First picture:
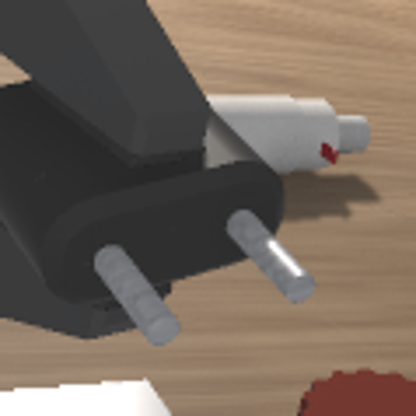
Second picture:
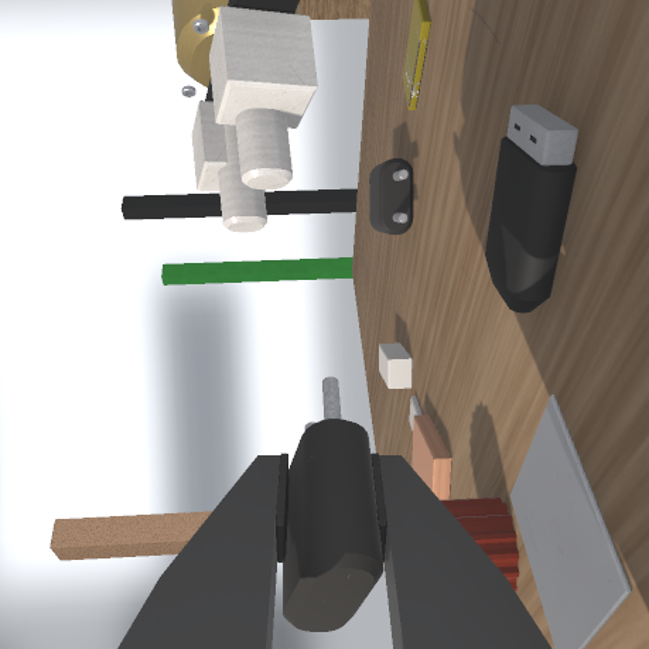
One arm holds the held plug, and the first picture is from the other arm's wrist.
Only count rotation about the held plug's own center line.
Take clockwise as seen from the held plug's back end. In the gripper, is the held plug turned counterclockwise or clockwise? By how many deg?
15 degrees clockwise
